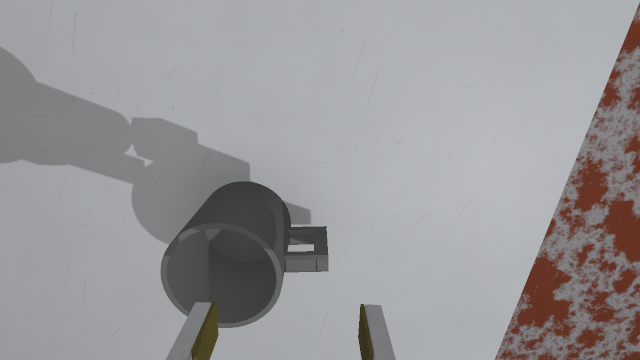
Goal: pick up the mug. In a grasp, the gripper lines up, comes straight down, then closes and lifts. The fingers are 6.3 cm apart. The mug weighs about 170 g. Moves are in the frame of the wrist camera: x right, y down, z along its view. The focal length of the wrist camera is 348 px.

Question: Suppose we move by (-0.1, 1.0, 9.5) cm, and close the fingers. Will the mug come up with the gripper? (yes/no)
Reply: no

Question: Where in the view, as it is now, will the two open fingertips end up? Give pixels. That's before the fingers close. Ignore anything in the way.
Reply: (255, 279) and (343, 280)

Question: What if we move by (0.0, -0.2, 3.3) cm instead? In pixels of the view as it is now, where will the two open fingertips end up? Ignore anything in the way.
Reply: (234, 291) and (351, 293)
